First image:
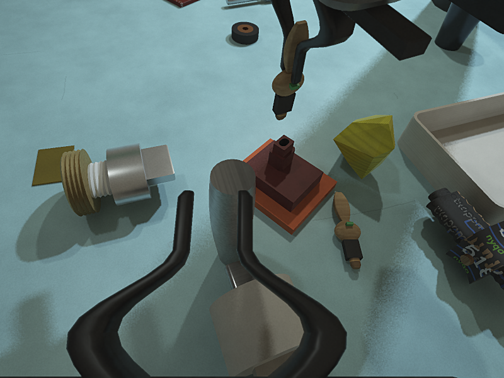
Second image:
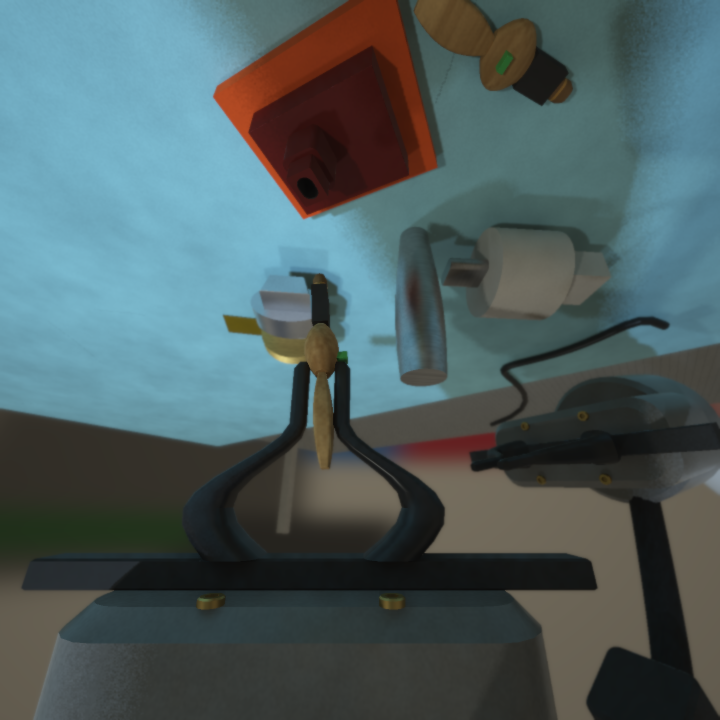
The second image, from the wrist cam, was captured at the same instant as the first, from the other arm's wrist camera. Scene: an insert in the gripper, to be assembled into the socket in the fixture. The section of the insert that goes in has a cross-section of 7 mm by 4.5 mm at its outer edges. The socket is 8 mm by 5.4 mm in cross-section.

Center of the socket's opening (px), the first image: (284, 142)
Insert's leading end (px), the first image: (280, 118)
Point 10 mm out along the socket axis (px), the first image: (286, 131)
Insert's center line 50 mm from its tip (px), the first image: (296, 44)
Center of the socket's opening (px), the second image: (307, 188)
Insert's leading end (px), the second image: (320, 277)
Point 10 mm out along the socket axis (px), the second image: (305, 209)
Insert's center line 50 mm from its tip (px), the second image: (324, 426)
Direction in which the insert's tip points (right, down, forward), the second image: [-0.07, -0.91, 0.41]
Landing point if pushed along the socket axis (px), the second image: (326, 214)
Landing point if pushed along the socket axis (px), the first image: (274, 151)
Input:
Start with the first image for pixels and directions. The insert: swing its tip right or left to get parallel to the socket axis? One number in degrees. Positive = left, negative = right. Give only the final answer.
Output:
-2
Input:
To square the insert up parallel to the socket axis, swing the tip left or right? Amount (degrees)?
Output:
Right, 2°
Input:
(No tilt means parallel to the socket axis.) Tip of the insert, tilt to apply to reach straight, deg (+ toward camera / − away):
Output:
5°
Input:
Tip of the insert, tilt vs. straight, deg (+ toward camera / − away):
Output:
-5°
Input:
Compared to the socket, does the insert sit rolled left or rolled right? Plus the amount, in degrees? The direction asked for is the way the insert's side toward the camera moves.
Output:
Left, 24°
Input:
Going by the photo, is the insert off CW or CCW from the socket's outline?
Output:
It's off 24° CW.
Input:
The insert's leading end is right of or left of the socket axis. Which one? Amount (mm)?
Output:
Left, 6 mm
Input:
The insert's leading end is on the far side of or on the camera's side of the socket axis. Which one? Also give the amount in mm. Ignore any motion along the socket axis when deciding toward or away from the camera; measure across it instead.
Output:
Camera's side, 11 mm
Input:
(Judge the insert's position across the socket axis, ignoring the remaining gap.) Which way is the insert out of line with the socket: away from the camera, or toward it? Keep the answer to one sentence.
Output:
It is out of line toward the camera.
